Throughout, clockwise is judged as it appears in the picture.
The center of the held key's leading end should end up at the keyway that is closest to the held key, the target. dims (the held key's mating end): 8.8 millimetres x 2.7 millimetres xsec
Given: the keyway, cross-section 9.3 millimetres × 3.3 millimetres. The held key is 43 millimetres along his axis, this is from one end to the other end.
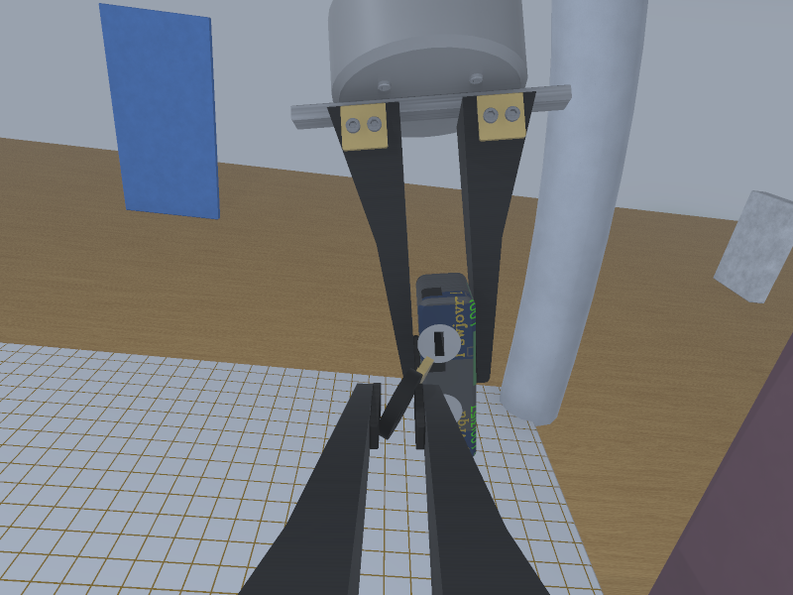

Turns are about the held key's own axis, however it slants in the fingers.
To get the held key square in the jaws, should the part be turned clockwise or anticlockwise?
Anticlockwise
